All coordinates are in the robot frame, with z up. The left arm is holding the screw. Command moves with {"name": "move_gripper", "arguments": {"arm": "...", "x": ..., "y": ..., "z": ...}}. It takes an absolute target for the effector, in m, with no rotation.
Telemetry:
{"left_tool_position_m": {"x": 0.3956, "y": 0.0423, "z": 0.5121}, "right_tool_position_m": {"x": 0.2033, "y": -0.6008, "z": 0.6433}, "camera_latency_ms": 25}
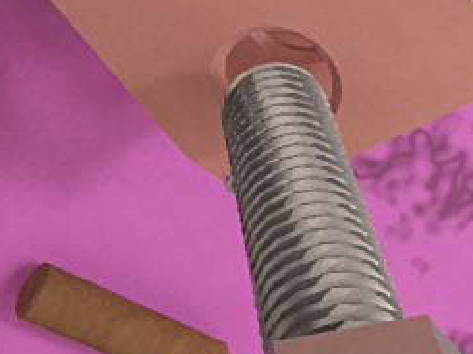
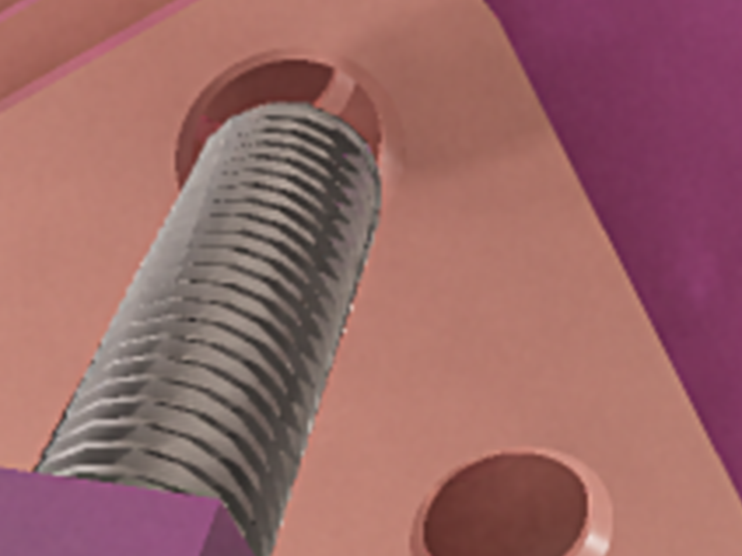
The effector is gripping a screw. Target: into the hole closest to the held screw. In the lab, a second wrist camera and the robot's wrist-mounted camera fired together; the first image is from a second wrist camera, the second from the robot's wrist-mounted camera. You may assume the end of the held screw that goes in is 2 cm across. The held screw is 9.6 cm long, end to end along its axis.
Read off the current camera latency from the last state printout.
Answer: 25 ms
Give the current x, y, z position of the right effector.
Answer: {"x": 0.2033, "y": -0.6008, "z": 0.6433}
